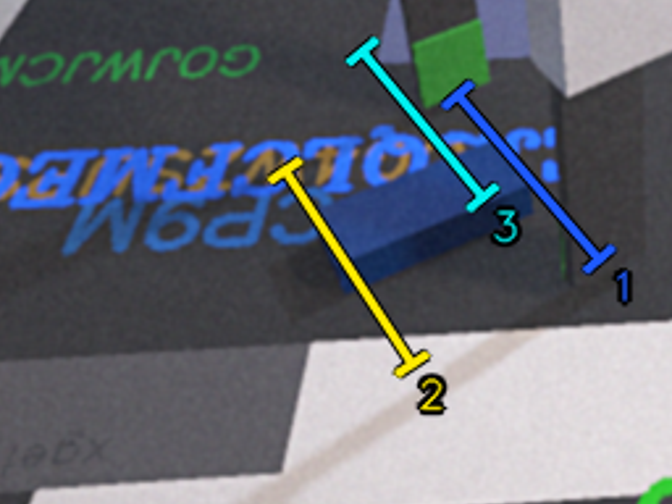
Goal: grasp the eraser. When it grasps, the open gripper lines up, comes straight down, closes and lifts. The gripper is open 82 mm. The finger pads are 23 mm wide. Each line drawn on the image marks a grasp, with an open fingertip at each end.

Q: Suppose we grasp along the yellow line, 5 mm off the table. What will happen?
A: It's held firmly, and lifts cleanly.
